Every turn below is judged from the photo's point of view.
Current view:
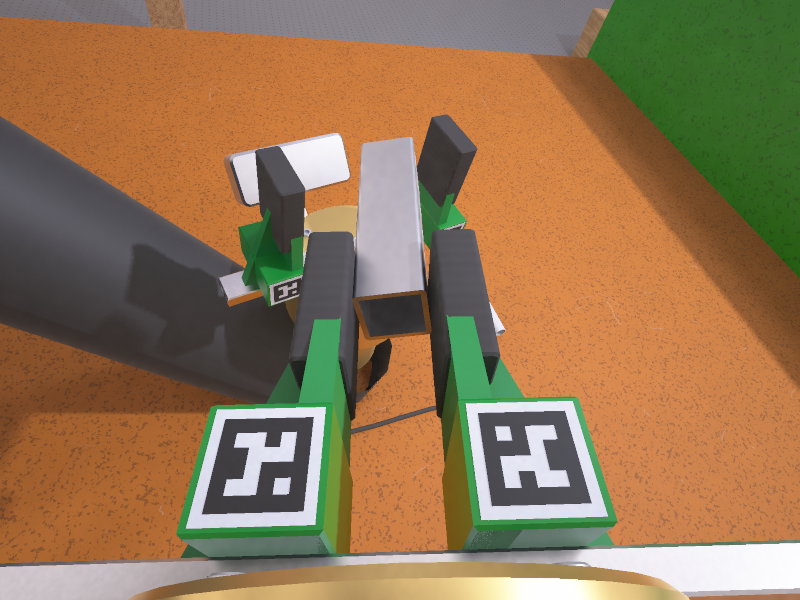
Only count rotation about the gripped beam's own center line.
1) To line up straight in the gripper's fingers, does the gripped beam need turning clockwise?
yes
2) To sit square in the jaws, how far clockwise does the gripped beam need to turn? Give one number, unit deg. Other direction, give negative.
8
